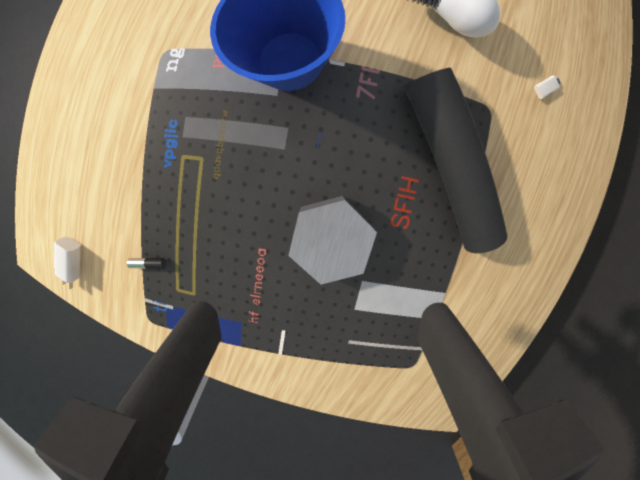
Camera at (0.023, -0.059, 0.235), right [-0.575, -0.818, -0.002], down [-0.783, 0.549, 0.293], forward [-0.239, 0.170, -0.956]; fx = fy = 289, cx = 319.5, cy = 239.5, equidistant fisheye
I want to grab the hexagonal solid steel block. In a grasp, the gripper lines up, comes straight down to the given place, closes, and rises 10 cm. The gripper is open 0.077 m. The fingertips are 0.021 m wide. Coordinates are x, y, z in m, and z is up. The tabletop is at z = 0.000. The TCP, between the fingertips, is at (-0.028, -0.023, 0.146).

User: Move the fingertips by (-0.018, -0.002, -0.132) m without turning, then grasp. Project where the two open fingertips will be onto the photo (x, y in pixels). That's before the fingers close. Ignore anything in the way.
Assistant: (287, 248) and (381, 248)

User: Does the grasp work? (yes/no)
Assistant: yes

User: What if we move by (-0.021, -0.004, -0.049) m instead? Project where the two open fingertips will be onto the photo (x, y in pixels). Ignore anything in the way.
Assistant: (277, 299) and (415, 298)

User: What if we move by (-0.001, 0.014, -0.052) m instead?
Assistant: (231, 286) and (369, 288)

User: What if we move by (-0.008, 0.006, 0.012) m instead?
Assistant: (214, 364) and (422, 365)

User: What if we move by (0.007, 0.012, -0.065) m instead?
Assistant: (232, 264) and (362, 265)
